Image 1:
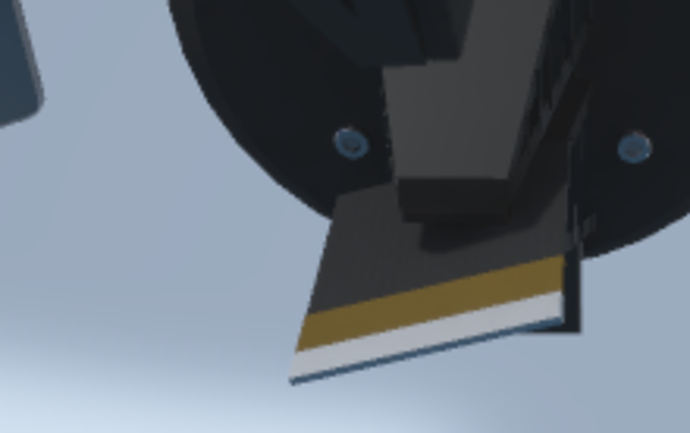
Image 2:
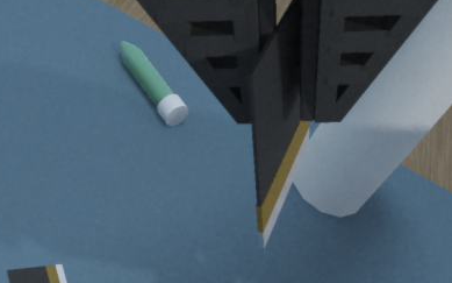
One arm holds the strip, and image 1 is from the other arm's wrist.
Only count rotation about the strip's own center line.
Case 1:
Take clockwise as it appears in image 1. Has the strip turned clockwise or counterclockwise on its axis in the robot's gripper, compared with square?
counterclockwise
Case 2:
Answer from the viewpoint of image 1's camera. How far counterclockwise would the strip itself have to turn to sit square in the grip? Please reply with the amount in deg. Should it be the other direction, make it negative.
-17
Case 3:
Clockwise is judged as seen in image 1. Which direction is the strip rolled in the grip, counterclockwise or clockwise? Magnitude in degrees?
17° counterclockwise
